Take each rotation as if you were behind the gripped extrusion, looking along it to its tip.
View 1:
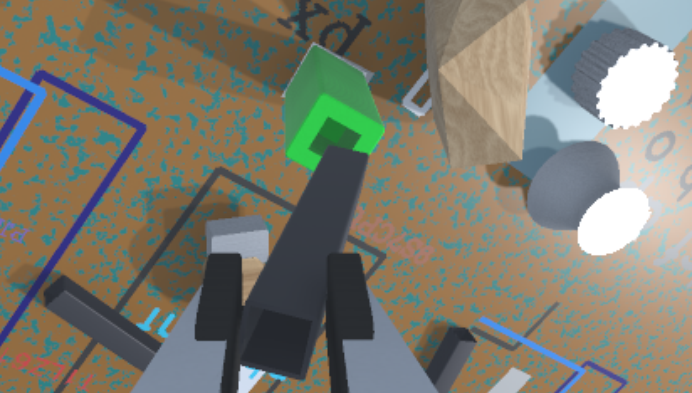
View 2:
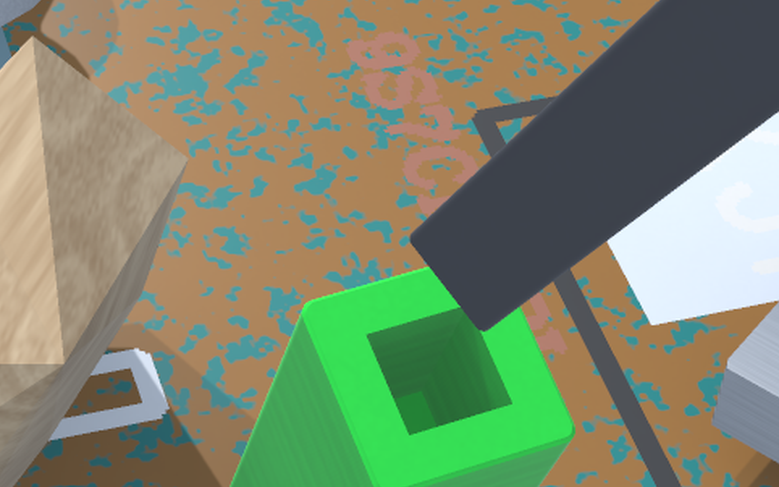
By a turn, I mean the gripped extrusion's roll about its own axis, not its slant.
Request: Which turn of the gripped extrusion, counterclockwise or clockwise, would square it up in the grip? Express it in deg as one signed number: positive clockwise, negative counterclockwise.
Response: -10

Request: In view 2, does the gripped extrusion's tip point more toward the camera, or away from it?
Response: Away
